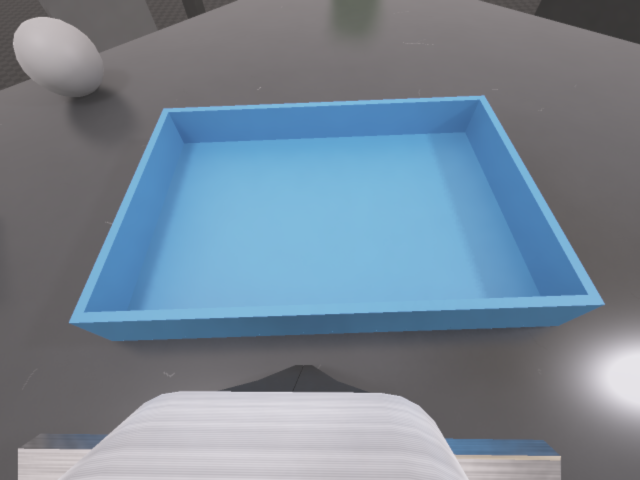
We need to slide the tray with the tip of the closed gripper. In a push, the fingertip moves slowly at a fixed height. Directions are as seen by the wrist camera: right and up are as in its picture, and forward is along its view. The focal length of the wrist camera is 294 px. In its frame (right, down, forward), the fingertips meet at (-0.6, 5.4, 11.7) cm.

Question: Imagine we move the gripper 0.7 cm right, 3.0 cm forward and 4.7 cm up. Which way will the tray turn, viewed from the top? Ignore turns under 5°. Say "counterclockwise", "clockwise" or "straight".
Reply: straight
